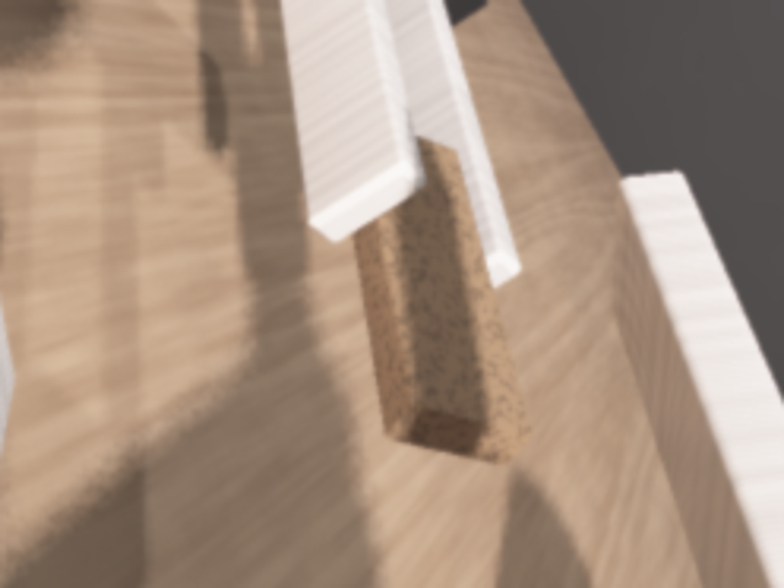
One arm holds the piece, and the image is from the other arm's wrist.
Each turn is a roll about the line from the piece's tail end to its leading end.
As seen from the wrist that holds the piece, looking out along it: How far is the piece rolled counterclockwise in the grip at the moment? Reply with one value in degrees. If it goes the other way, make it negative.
-22
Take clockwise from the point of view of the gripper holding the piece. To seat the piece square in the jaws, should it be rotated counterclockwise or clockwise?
Counterclockwise
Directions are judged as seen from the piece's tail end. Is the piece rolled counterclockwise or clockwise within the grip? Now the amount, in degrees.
22° clockwise
